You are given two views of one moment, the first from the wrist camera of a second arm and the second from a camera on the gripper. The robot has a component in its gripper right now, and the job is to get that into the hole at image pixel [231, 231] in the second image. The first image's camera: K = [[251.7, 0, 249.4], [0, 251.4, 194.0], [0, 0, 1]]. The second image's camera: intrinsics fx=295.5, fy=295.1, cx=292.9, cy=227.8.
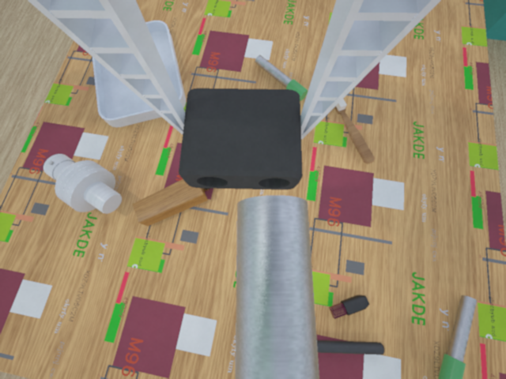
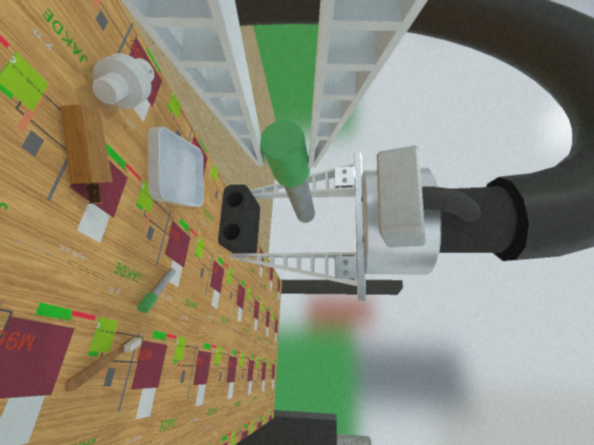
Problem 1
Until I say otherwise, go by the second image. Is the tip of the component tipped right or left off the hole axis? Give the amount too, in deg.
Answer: right, 1°
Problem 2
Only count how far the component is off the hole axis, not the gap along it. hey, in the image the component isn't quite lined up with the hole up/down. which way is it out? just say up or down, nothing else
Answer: up
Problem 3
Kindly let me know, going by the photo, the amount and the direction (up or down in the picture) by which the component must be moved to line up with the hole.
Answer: Down, 2.9 mm
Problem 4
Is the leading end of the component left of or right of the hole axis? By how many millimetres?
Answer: right, 60.7 mm
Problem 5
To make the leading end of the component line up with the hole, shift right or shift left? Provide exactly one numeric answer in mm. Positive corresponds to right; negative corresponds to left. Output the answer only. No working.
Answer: -60.7
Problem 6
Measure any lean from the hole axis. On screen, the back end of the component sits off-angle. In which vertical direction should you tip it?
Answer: Up
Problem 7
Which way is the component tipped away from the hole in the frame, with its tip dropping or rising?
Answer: rising
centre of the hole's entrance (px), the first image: [274, 183]
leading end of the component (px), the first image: [272, 204]
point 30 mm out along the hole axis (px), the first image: [274, 252]
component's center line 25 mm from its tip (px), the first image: [276, 356]
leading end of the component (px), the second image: [305, 213]
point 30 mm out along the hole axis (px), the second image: [216, 219]
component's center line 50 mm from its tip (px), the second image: [295, 183]
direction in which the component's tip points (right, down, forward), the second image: [0.14, 0.27, 0.95]
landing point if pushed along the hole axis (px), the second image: [308, 225]
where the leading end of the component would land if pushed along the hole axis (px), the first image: [272, 92]
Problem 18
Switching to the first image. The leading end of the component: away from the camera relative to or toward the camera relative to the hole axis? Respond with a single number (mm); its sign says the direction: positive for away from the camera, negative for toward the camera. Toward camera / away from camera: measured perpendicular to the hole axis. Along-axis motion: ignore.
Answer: -60.8
